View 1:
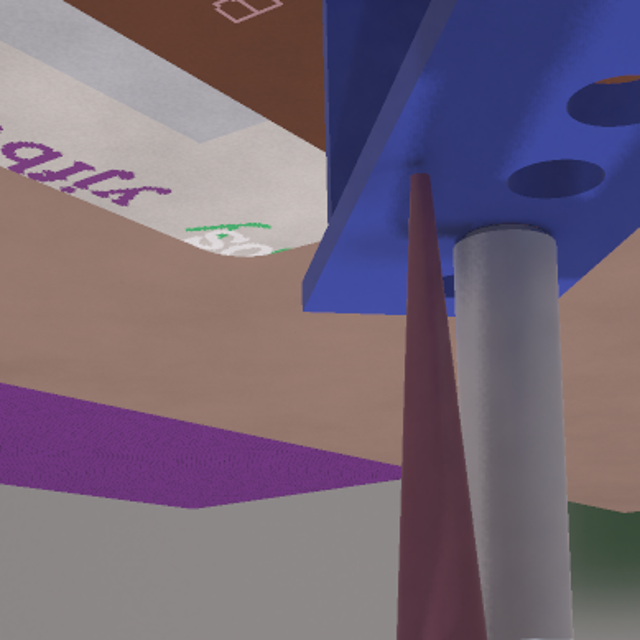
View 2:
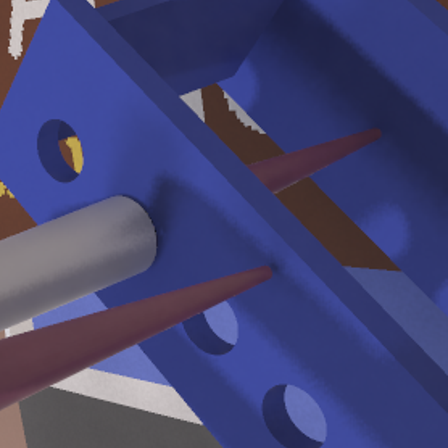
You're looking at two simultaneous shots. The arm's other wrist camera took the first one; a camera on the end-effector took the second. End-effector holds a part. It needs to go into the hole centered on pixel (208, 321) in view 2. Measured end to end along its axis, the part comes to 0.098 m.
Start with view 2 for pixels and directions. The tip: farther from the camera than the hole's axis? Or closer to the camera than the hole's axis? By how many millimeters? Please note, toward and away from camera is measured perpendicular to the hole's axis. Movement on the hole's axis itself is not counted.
closer, 15 mm

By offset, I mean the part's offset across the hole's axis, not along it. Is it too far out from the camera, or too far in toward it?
Too far in toward the camera, 15 mm.

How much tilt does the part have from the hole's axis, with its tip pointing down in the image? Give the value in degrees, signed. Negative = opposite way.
2

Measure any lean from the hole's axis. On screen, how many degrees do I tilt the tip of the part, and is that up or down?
2°, up

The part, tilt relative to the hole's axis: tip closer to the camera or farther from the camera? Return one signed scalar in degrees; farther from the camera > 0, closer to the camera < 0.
-3

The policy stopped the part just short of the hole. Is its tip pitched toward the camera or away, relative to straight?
Its tip is pitched toward the camera.

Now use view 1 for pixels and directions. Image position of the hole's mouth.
(555, 179)

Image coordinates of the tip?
(420, 176)

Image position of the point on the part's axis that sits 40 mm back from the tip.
(439, 581)

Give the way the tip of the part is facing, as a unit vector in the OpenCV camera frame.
[-0.04, -1.00, 0.04]

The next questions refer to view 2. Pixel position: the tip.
(266, 272)

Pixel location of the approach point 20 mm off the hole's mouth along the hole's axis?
(97, 370)

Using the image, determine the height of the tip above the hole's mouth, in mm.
1 mm

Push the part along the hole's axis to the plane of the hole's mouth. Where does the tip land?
(274, 268)

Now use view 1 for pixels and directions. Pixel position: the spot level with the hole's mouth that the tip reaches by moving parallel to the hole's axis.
(419, 162)
